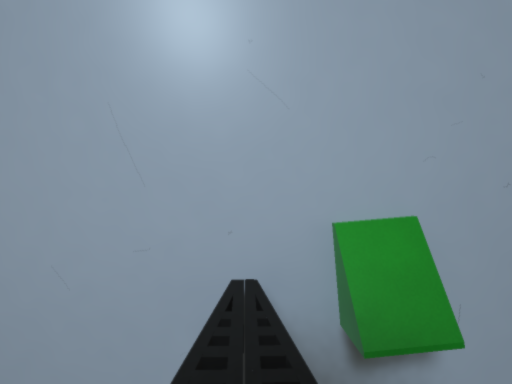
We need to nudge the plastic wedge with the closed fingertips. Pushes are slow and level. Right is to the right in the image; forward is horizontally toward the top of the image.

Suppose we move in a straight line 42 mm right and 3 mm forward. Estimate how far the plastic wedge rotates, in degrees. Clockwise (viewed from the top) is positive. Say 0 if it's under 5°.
0
